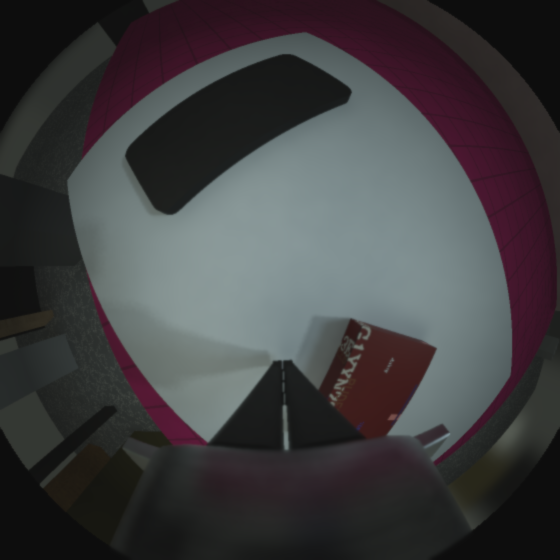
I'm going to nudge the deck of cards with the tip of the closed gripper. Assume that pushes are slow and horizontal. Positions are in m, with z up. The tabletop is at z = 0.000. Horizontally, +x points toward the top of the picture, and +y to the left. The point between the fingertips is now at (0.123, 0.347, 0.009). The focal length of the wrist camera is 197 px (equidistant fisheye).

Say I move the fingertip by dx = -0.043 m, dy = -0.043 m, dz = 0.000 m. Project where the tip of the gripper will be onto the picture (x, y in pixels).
(349, 418)

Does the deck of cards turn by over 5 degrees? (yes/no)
yes
